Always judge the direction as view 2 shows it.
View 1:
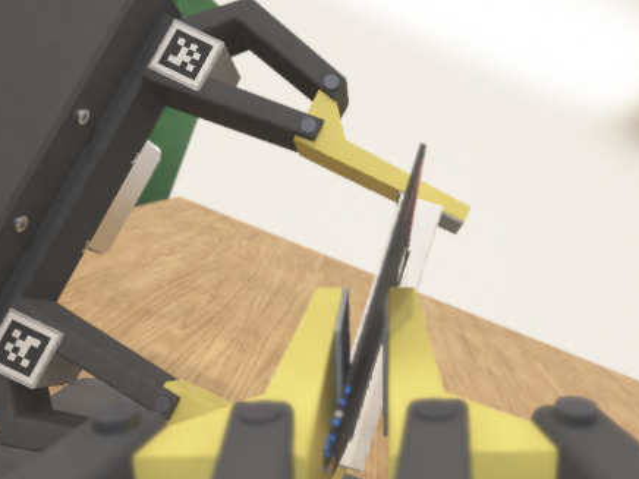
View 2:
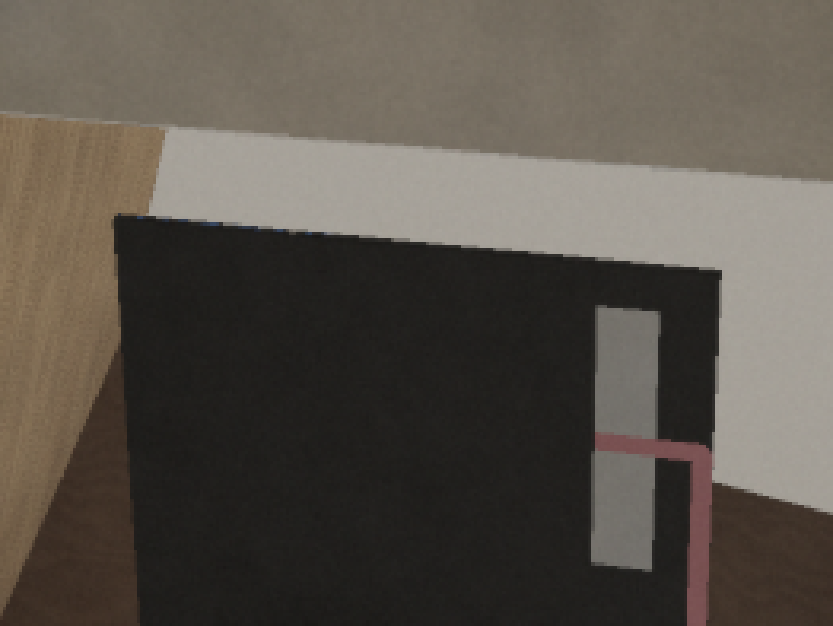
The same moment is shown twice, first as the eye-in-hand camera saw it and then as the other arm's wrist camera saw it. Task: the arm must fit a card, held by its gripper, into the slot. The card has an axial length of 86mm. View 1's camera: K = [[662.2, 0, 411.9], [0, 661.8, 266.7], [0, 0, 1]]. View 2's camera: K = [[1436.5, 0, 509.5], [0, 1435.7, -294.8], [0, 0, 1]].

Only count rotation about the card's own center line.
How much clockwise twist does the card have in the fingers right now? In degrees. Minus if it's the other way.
-18
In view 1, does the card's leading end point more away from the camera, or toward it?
Away
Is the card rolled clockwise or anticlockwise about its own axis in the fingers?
Anticlockwise
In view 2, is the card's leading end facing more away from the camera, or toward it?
Toward
